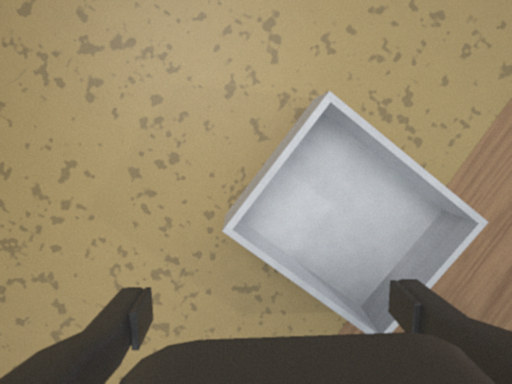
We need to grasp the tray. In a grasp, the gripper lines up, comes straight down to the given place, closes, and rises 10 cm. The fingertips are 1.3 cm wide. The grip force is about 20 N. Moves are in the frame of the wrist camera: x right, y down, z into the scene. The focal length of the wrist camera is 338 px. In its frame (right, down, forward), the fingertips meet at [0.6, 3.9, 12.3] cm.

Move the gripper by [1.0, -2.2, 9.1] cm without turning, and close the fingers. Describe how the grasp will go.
It's held firmly, and lifts cleanly.
